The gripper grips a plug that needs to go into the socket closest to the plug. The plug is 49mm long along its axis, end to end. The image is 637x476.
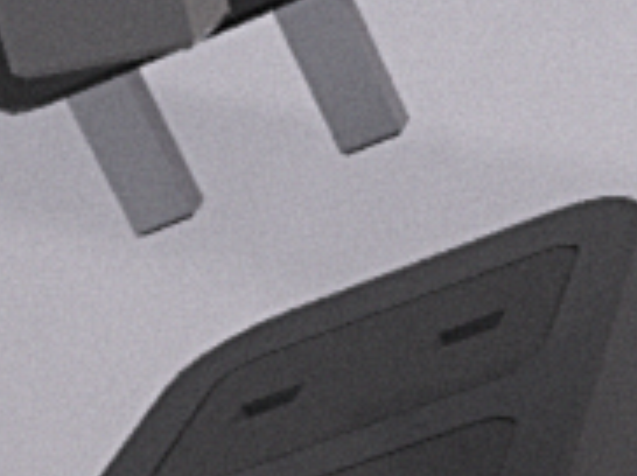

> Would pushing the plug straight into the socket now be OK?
Yes. It's lined up and straight, so push it straight in.
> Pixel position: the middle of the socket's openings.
(365, 367)
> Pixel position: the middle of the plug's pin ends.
(273, 181)
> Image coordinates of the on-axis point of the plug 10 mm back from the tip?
(226, 85)
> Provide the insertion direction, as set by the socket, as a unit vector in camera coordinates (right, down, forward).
[0.40, 0.87, 0.29]
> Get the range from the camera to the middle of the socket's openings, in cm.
21.5 cm
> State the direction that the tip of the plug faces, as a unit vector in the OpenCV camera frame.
[0.40, 0.87, 0.29]
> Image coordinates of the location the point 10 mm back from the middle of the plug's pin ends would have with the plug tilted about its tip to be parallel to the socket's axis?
(226, 85)
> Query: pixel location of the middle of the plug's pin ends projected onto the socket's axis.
(273, 181)
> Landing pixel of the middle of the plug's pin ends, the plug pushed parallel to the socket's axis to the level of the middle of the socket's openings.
(365, 367)
